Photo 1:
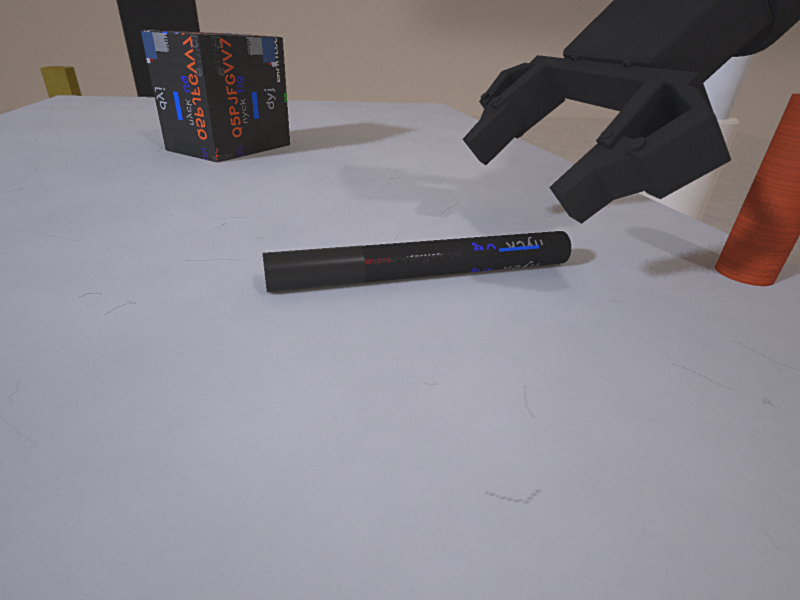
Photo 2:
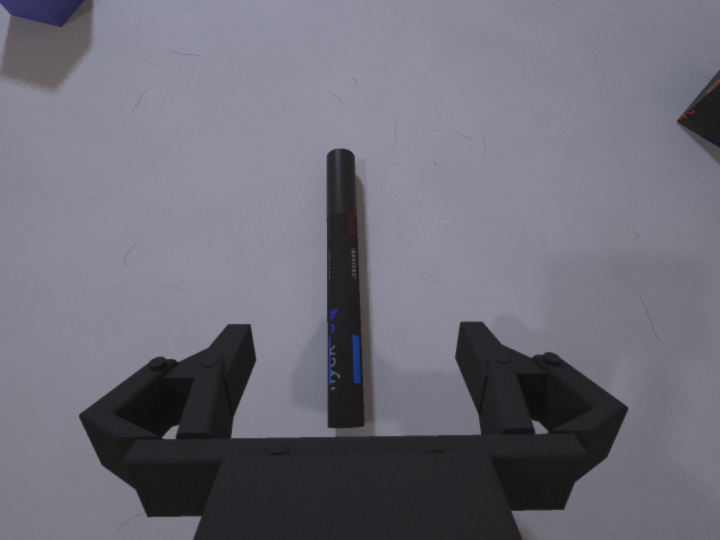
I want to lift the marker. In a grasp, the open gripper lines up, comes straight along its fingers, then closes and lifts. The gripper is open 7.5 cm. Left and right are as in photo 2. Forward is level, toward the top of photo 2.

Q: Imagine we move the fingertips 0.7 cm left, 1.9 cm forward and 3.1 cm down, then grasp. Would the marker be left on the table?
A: No

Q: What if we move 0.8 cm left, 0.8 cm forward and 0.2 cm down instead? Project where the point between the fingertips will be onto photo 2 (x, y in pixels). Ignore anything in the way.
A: [335, 321]

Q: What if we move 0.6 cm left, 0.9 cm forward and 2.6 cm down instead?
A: [342, 330]

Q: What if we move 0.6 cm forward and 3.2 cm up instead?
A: [355, 302]

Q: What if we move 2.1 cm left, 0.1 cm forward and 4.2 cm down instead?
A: [313, 351]

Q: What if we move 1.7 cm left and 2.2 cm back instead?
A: [305, 406]

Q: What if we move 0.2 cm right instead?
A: [361, 341]

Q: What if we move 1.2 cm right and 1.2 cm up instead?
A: [391, 336]
